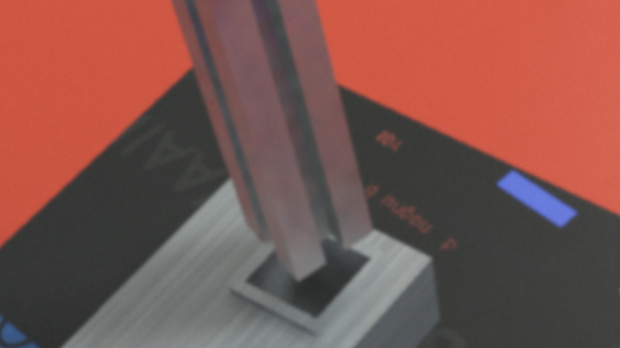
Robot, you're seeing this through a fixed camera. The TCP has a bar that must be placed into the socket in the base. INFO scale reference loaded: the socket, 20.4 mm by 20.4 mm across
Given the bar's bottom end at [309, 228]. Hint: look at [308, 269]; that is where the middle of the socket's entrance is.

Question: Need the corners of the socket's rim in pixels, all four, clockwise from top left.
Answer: [300, 222], [371, 258], [316, 319], [243, 281]

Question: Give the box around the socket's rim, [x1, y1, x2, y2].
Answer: [243, 222, 371, 319]

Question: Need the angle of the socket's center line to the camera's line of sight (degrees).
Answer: 40°

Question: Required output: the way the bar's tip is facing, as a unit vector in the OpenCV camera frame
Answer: [0.04, 0.56, 0.83]

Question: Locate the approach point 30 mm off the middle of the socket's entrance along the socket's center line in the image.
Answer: [289, 180]

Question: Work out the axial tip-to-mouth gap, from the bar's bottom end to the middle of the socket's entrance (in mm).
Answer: 13.8 mm

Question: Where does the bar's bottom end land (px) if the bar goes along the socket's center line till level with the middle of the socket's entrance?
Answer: [318, 268]

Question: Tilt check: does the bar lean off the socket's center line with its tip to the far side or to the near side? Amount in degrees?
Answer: far side, 3°

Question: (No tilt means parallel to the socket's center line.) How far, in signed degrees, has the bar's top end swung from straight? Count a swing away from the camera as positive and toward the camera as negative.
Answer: -3°

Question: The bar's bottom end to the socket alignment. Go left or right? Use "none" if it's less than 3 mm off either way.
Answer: none

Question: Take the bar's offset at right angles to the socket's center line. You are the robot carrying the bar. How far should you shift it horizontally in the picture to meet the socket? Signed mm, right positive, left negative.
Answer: -2.2 mm

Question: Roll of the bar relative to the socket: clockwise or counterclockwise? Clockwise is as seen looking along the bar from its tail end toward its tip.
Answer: clockwise

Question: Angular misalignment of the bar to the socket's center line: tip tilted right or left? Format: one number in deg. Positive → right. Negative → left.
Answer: 3

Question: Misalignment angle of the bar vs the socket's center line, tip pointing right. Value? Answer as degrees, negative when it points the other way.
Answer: 3
